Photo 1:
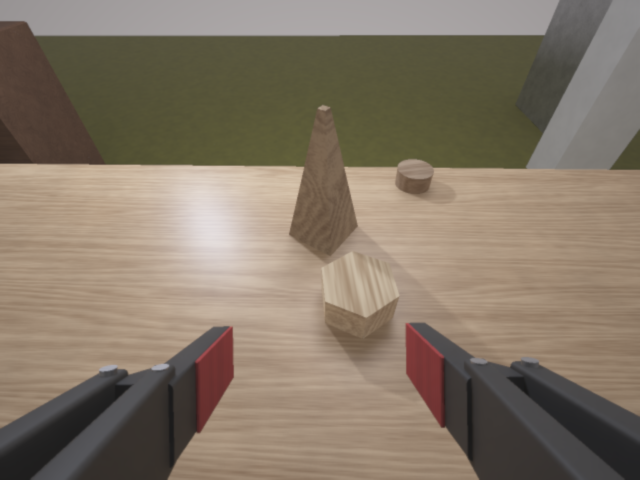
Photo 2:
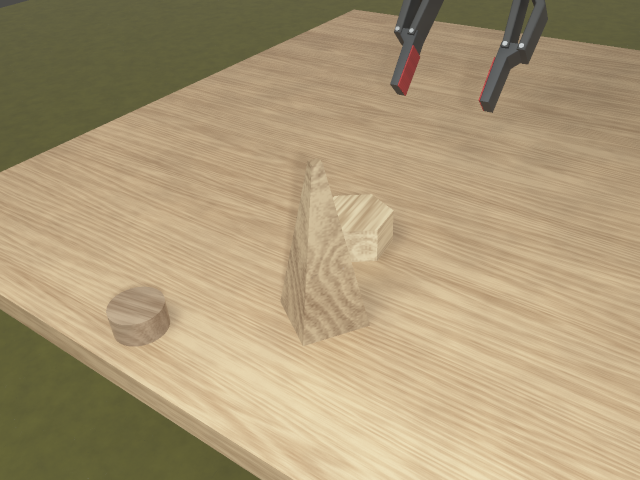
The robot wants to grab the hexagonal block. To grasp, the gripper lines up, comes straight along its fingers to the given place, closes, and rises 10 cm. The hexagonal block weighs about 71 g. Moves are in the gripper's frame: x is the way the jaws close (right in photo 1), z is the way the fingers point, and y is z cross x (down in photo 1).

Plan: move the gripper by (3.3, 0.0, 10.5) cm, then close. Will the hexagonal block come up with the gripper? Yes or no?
No

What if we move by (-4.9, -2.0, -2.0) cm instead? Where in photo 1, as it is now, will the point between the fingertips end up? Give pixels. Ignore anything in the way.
(196, 319)

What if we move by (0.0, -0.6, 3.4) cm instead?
(319, 318)
